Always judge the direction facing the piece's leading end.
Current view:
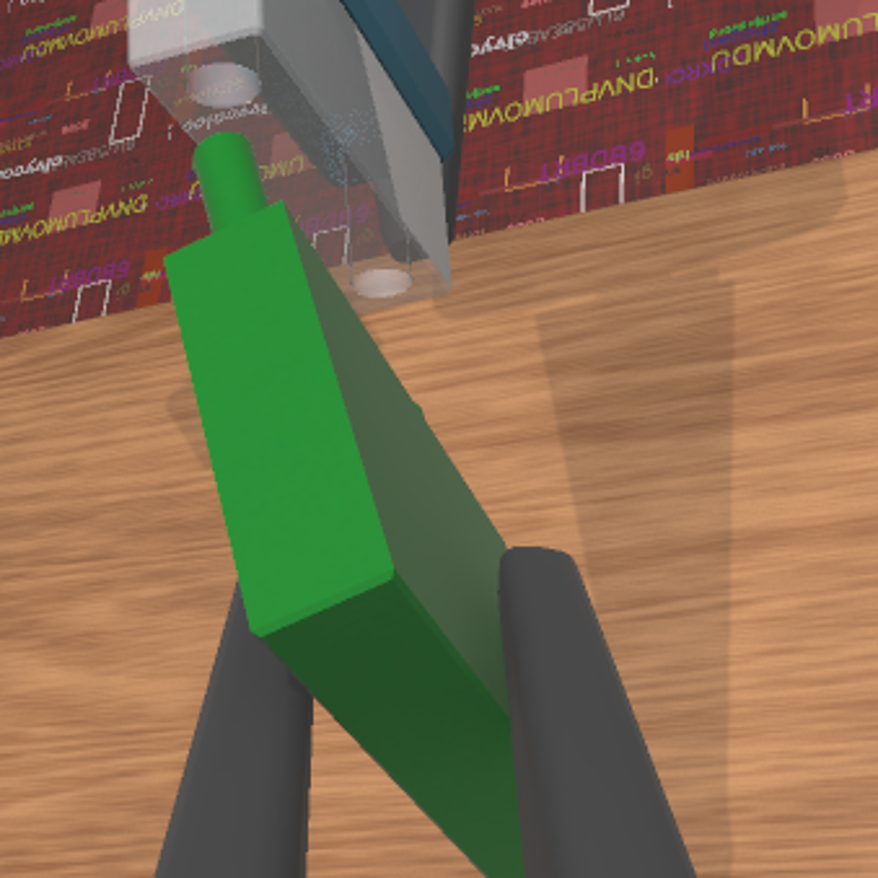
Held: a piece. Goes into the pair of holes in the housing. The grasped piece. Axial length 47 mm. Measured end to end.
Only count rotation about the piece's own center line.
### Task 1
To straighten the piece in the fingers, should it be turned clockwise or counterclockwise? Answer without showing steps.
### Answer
counterclockwise
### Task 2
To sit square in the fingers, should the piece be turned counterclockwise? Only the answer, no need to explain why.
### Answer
yes
